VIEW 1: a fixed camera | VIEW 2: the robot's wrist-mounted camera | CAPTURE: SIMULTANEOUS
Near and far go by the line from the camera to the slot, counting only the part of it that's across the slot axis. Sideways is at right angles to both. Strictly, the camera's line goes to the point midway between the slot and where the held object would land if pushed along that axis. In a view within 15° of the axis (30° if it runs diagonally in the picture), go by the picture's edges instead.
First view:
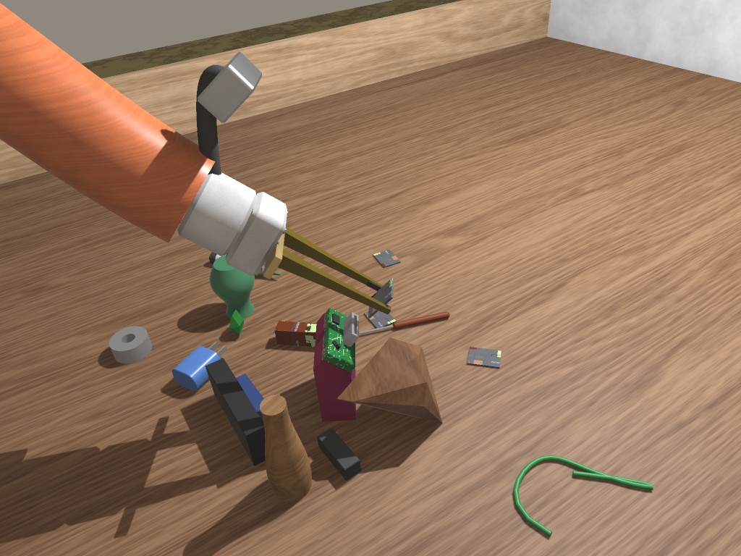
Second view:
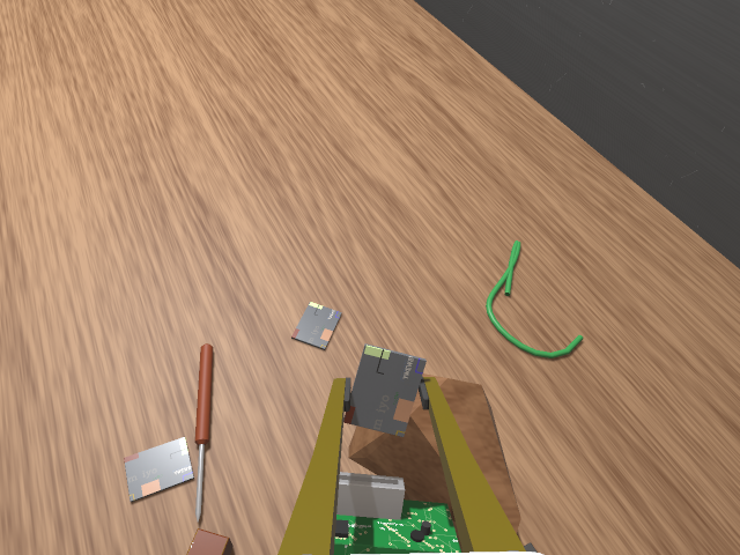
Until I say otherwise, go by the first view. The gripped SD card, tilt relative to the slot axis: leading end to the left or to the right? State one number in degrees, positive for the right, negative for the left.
-5.3

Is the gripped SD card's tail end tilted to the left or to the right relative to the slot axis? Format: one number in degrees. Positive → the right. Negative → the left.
5.3

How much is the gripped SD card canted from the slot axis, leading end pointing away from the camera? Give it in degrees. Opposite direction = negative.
6.4

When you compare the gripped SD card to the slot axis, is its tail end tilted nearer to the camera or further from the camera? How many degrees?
Nearer, 6.4°

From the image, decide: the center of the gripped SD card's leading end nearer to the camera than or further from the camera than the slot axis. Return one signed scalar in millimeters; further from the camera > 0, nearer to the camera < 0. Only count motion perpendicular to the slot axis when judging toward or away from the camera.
0.3

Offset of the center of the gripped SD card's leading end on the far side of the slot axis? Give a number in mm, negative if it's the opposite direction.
0.3

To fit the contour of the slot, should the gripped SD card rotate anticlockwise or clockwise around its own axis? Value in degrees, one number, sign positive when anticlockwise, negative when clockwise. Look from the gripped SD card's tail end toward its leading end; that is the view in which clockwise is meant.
1.5

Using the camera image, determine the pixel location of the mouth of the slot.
(355, 324)

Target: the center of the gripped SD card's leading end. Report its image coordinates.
(369, 308)

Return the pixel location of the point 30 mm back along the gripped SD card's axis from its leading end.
(391, 289)

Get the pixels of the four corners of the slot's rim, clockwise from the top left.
(354, 314), (356, 315), (357, 334), (354, 332)

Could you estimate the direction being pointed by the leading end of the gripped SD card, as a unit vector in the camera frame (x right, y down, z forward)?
[-0.60, 0.56, 0.57]

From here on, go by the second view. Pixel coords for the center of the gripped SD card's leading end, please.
(373, 428)

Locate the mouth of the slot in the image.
(367, 479)

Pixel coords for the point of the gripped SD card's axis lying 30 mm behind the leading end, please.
(394, 356)

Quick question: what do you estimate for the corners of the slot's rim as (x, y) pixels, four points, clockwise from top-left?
(336, 474), (397, 480), (398, 484), (335, 479)

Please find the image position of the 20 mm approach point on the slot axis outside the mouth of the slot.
(373, 433)

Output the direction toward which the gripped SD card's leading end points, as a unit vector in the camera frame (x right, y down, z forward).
[-0.26, 0.95, 0.15]

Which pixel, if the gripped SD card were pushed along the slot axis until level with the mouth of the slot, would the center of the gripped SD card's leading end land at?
(366, 479)

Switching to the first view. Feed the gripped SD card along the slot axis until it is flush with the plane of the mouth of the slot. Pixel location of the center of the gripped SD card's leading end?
(355, 324)

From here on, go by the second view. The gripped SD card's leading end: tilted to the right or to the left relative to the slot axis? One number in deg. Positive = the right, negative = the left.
-7.8

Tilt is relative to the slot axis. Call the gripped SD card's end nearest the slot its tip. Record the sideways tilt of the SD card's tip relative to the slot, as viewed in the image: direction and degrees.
Left, 7.8°
